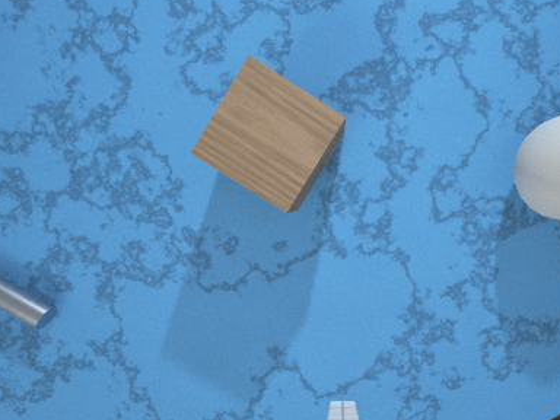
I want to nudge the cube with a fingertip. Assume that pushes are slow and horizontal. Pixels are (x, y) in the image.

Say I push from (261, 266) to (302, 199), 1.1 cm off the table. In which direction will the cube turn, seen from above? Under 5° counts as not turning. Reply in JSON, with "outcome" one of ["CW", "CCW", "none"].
{"outcome": "CCW"}
